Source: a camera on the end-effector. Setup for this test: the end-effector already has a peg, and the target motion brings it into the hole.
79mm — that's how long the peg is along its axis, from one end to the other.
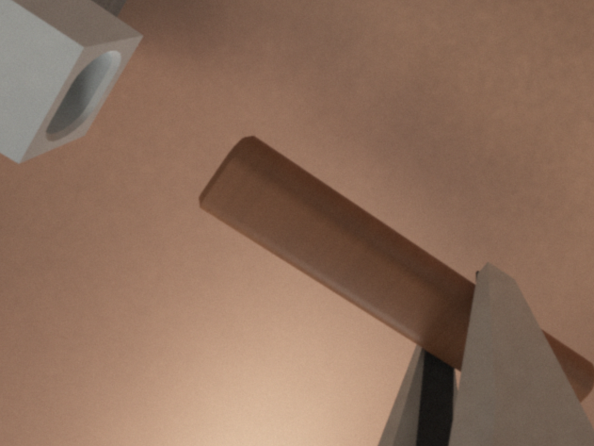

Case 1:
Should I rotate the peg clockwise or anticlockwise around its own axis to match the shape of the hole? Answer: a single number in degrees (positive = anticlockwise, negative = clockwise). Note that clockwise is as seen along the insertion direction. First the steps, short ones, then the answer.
Across its tip, its midline runs from [202, 196] to [242, 138]
Matched to the hole, that would run from [202, 196] to [242, 138]
So it's rolled about 0°
Answer: 0
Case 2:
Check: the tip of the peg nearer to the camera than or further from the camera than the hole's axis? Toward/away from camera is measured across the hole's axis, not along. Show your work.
Tip at [221, 168], hole at [84, 96]
Gap along the axis ≈ 22.8 mm
Pushed straight in, it lands at [97, 88]
Its miss has a component of 4.4 px further from the camera
Scale that way ≈ 2.53 px/mm
Offset = 4.4 / 2.53 = 1.7 mm
Answer: Further
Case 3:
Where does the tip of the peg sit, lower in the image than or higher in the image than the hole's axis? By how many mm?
2.1 mm higher
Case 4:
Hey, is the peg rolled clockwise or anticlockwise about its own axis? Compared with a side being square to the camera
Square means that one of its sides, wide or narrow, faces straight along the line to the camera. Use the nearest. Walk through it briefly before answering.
Across its tip, its midline runs from [202, 196] to [242, 138]
Square to the camera, that would run from [195, 200] to [247, 136]
So it's rolled about 31° anticlockwise
Answer: Anticlockwise
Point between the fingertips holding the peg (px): [464, 308]
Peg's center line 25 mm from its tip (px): [344, 248]
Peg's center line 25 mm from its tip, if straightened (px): [345, 247]
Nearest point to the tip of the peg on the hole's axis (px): [212, 177]
